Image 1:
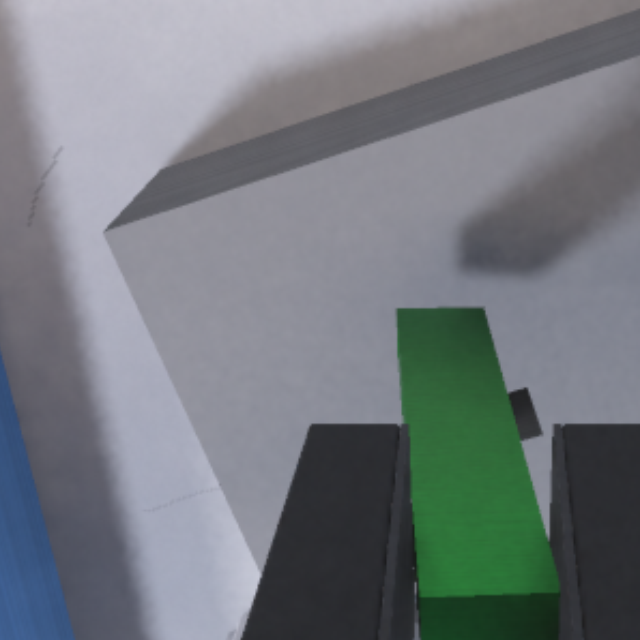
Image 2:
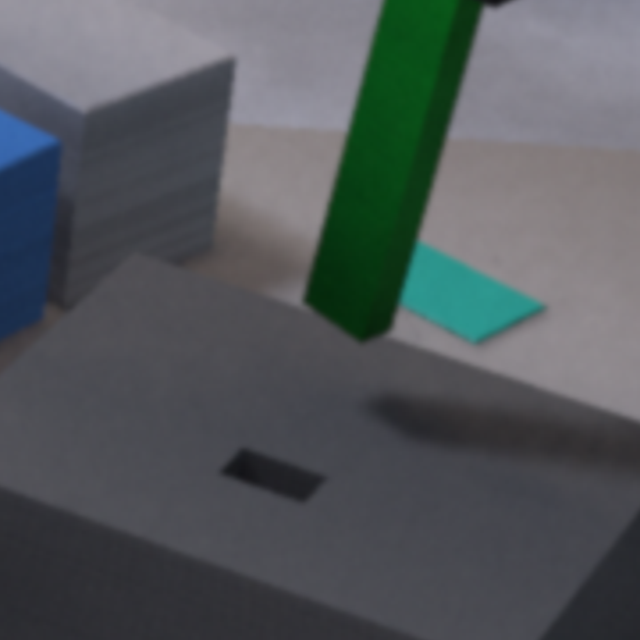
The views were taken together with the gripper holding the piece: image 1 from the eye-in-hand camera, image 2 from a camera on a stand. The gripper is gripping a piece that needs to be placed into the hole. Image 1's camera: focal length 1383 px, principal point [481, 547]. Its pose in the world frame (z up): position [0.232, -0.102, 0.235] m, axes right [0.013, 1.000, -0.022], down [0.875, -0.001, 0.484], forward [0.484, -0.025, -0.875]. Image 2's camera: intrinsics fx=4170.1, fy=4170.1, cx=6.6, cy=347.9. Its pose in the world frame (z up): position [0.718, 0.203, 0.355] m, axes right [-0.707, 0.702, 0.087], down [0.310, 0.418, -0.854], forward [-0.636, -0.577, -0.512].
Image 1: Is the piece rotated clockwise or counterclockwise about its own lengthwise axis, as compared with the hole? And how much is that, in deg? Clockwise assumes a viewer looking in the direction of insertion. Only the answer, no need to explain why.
18° clockwise
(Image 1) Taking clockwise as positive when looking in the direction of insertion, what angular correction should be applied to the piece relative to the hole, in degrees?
-18°
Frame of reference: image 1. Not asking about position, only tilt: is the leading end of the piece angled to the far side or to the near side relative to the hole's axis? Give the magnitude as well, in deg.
3° to the far side
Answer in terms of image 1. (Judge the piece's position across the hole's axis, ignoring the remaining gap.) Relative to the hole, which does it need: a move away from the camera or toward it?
away
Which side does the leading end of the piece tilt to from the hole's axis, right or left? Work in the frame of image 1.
Left
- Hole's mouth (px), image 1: [493, 423]
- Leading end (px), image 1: [440, 331]
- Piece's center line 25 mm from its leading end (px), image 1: [451, 394]
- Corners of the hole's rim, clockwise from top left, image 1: [442, 411], [527, 387], [543, 434], [459, 458]
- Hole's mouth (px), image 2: [273, 475]
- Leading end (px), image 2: [346, 317]
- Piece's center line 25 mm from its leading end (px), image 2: [386, 171]
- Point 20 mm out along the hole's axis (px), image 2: [290, 355]
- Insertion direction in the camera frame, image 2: [-0.09, 0.85, 0.51]
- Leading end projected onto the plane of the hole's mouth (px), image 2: [332, 408]
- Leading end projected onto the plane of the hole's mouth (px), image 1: [445, 294]
